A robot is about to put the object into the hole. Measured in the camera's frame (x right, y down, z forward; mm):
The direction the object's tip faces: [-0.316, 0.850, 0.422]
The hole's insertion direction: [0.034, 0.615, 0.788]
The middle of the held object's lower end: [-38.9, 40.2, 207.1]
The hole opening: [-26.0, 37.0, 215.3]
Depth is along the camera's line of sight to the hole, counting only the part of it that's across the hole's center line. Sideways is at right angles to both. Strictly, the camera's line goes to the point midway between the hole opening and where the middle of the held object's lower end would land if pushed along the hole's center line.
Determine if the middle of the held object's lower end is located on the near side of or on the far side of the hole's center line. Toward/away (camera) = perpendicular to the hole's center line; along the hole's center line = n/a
Near side

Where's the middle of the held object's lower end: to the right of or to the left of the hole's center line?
Left

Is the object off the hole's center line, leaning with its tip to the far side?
No

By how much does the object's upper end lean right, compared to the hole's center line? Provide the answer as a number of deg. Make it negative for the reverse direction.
28
